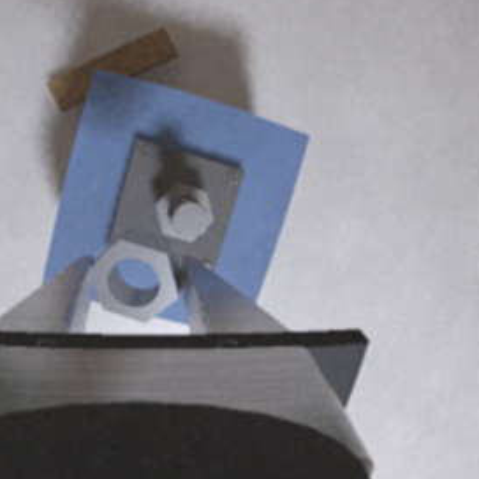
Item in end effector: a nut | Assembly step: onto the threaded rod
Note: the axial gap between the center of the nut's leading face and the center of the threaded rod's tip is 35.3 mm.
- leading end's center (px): (141, 266)
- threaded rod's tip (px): (190, 220)
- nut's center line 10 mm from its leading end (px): (135, 278)
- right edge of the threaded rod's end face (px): (207, 220)
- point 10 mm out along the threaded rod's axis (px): (193, 223)
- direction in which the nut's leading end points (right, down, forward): [0.17, -0.40, 0.90]
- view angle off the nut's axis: 26 degrees
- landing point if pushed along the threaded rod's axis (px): (142, 245)
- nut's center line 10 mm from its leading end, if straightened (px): (141, 274)

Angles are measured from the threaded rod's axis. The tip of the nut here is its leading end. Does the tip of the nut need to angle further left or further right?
Further left

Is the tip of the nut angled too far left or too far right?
Too far right

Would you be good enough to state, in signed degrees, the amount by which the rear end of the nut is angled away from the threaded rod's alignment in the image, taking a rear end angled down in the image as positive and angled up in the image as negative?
+8°

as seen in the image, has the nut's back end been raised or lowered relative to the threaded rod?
it's been lowered.

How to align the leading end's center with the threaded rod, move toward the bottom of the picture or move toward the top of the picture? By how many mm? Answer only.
11.0 mm up

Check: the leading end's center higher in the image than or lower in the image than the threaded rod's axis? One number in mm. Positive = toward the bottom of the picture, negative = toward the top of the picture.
11.0

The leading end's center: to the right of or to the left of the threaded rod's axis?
left

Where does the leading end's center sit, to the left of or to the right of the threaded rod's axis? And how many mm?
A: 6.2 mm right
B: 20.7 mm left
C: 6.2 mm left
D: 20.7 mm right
B
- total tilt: 14 degrees
